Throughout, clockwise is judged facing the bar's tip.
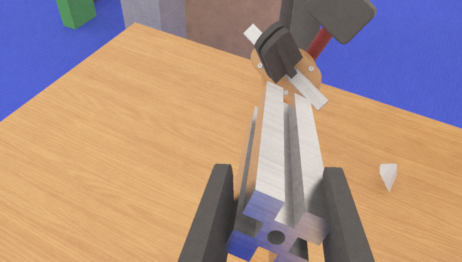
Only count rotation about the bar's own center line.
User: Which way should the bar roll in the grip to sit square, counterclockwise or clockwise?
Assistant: clockwise
